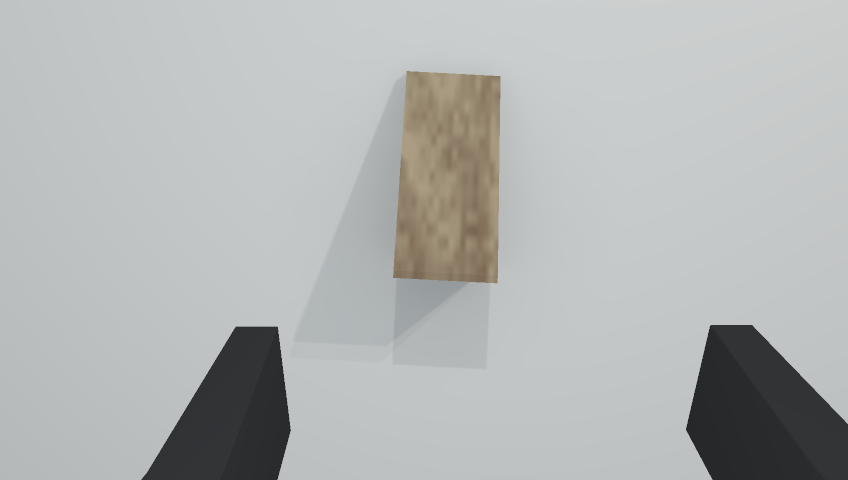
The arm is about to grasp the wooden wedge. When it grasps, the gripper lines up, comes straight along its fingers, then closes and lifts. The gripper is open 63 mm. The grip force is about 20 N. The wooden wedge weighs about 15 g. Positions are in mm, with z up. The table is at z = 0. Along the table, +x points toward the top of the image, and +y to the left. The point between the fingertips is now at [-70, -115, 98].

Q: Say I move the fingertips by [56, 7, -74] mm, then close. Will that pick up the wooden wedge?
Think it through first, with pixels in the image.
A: Open fingertips: [314, 81] and [556, 80]
Their height above the table: 24 mm
Way in: clear.
Between the pads: nothing. They close 14 mm short of it.
Answer: No.

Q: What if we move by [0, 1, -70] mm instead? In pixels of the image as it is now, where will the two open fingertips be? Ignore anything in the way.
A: [340, 294] and [579, 293]

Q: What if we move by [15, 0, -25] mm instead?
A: [312, 262] and [643, 261]

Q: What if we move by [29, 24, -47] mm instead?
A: [223, 186] and [506, 185]

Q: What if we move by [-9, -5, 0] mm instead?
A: [315, 439] and [724, 438]

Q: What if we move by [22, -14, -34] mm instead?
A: [390, 223] and [700, 222]
